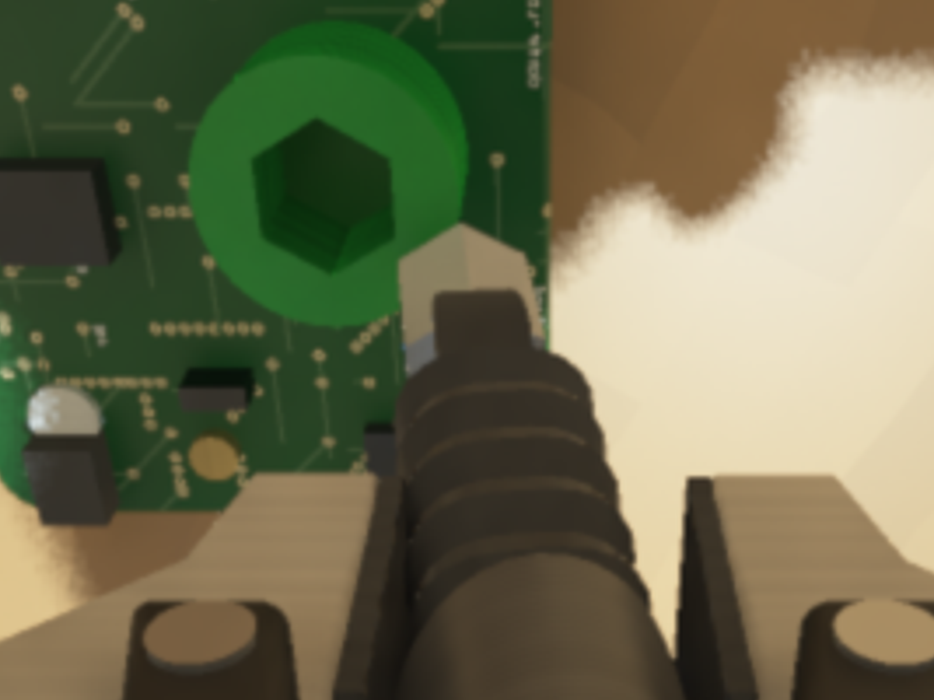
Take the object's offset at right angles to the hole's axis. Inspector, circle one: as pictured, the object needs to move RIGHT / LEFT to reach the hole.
Left
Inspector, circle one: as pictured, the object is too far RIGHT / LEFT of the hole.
Right
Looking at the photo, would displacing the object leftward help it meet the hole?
Yes
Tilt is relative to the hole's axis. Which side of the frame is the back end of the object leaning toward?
Right
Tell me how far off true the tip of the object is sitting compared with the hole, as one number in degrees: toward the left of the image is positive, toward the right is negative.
8.8°
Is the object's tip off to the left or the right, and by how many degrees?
The left, 8.8°
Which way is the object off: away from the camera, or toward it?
away
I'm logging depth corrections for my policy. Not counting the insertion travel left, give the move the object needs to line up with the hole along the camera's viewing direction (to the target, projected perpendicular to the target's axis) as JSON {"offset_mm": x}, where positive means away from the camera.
{"offset_mm": -2.7}
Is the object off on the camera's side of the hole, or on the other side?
the other side
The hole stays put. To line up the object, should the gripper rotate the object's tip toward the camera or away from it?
Rotate the tip 3.6° away from the camera.
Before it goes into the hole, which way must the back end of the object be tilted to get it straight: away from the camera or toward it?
The back end must be tilted 3.6° toward the camera.
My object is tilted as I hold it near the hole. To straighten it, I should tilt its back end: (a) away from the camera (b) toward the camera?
b
